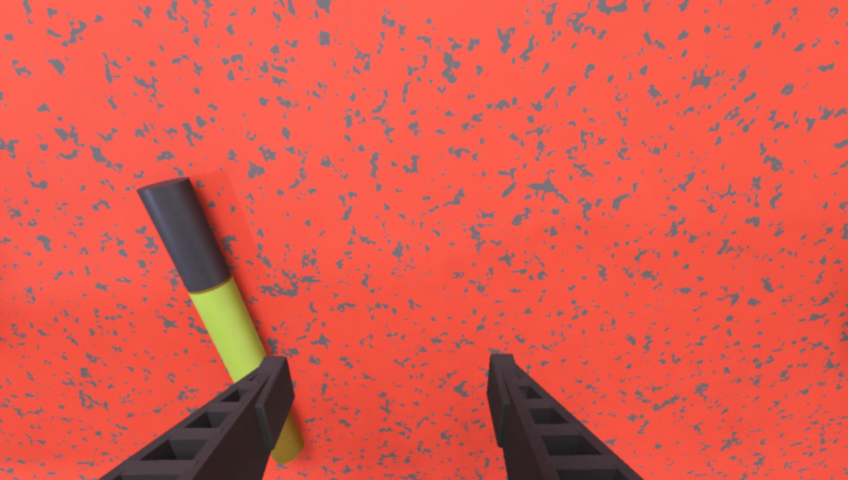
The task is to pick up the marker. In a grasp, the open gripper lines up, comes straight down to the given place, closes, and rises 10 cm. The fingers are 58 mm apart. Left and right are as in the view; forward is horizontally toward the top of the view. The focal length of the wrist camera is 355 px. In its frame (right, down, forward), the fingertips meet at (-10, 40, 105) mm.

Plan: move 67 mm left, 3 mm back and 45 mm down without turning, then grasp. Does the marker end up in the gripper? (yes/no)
yes

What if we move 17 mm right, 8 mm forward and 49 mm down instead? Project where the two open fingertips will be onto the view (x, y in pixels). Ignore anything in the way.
(370, 272) and (510, 271)
